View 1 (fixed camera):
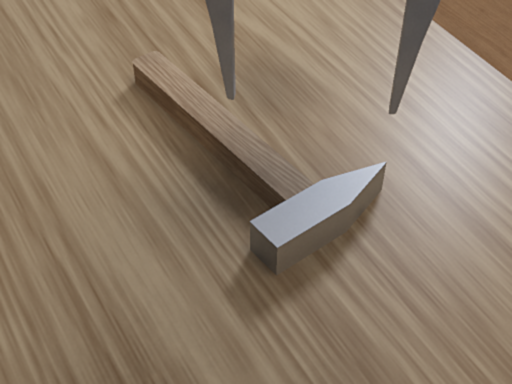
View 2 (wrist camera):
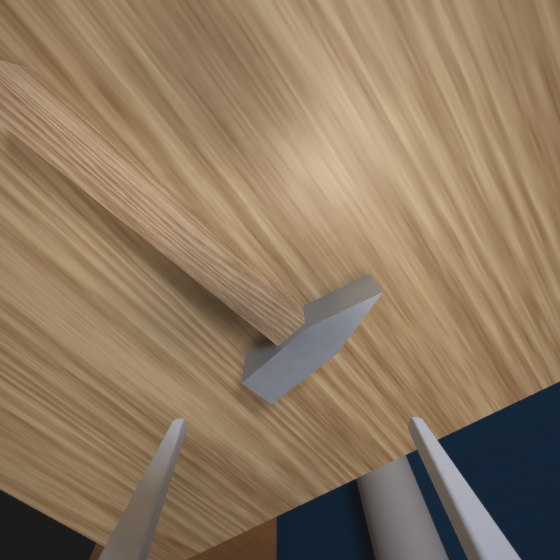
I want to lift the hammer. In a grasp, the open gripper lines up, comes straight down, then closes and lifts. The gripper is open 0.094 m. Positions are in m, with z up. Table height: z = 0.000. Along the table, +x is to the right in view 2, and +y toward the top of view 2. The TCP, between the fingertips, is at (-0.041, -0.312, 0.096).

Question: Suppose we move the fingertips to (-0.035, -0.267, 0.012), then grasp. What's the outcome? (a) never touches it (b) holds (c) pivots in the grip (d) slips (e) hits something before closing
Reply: e

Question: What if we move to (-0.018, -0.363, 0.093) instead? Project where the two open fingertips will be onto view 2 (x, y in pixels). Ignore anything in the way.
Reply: (247, 495) and (437, 493)

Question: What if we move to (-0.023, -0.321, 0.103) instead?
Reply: (227, 454) and (456, 453)
